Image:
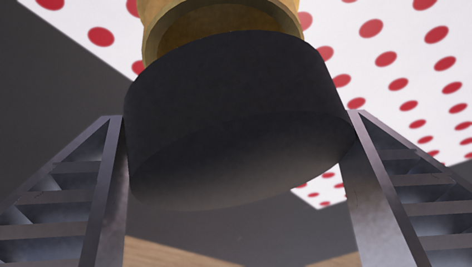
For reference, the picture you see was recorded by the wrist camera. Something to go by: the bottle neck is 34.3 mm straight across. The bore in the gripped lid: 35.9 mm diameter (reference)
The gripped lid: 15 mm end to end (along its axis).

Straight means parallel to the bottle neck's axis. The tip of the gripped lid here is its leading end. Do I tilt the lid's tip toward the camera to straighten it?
No.
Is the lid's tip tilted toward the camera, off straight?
Yes.
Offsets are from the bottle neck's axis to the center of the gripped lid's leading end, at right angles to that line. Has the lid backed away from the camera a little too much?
Yes
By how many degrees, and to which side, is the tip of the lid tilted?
8° to the left
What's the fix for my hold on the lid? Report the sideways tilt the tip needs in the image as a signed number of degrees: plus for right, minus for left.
8°
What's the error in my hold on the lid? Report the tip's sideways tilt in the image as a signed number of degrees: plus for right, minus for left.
-8°
